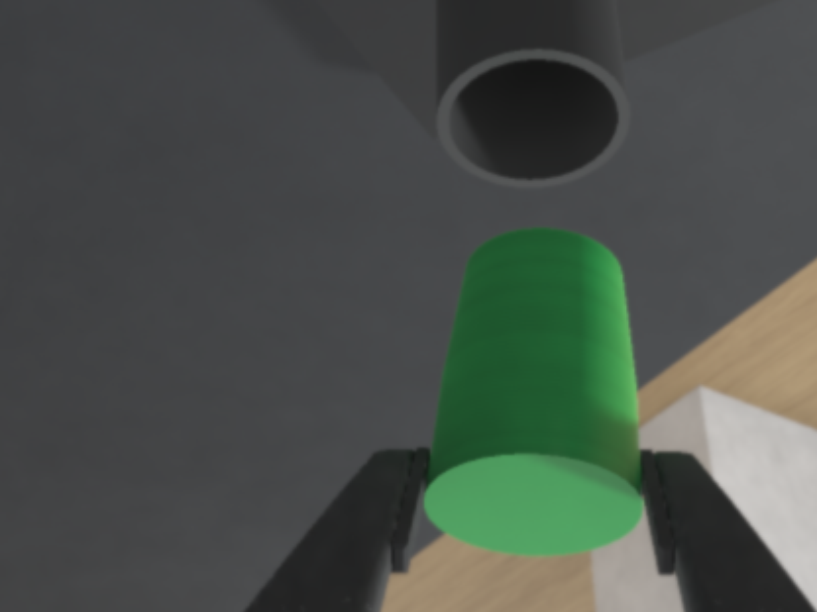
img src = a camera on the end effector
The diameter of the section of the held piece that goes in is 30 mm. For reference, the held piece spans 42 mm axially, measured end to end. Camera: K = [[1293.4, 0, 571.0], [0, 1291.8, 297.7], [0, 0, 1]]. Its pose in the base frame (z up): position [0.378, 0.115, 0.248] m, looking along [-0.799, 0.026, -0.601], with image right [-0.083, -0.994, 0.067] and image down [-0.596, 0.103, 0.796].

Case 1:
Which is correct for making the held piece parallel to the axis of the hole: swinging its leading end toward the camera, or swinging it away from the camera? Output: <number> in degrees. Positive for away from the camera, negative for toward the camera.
0
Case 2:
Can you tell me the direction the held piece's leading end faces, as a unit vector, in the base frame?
[0.00, -0.09, -1.00]
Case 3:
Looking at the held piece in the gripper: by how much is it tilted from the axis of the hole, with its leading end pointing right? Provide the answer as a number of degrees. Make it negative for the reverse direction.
5
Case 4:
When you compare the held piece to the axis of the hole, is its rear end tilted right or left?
left
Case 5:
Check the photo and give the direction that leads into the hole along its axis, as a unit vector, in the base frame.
[0.00, 0.00, -1.00]
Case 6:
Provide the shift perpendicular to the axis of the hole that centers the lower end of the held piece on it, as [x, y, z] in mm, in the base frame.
[1.7, -0.3, 0.0]
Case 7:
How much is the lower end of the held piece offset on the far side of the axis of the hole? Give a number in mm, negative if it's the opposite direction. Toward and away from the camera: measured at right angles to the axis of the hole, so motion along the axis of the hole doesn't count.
1.7
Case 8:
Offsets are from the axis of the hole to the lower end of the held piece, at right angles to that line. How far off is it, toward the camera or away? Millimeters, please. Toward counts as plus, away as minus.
-1.7 mm
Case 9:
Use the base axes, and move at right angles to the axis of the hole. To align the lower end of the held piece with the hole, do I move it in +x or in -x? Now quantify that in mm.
+x, 1.7 mm
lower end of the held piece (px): (543, 277)
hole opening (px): (533, 122)
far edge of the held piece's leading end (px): (546, 322)
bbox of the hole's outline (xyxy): [449, 59, 618, 179]
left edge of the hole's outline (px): (449, 128)
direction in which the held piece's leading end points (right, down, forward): [0.02, -0.80, 0.59]
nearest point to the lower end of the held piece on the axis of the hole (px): (544, 271)
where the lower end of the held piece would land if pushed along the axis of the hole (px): (533, 129)
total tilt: 5°
